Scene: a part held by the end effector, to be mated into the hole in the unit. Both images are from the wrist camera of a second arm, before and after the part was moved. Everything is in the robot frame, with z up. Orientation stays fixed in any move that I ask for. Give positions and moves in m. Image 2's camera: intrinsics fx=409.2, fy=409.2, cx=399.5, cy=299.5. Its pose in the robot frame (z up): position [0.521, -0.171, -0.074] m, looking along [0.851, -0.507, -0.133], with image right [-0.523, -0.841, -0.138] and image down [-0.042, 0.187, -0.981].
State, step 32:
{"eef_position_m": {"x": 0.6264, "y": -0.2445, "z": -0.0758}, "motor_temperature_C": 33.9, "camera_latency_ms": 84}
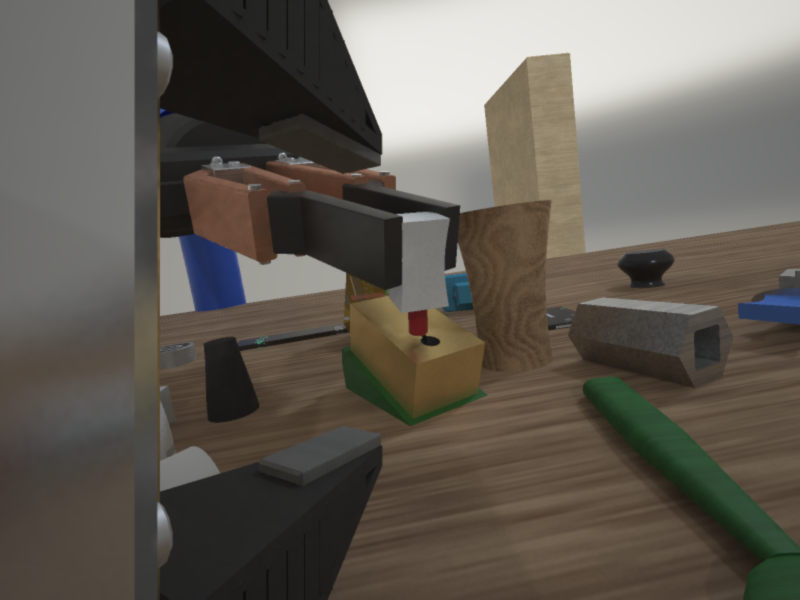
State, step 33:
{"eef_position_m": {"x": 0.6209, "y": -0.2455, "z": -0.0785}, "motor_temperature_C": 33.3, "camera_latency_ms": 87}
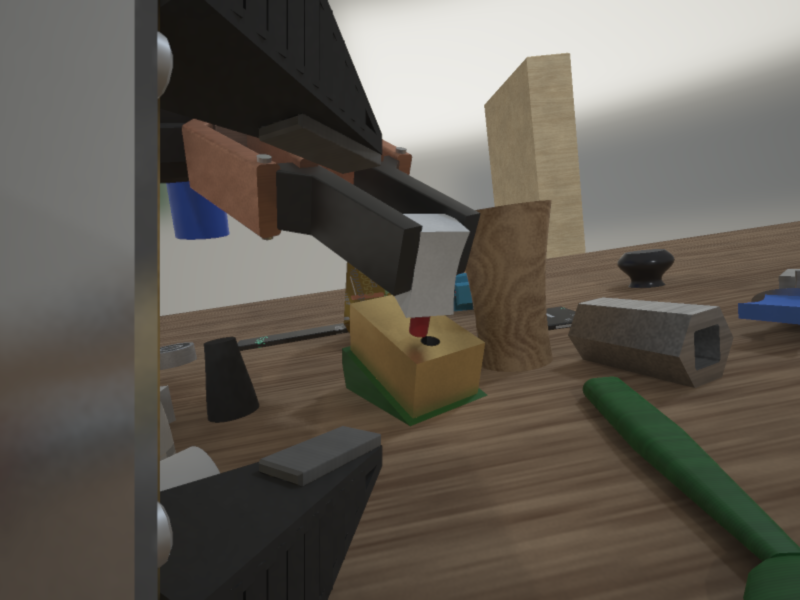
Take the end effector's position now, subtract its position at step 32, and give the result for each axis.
{"x": -0.0055, "y": -0.0010, "z": -0.0027}

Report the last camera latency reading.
87 ms
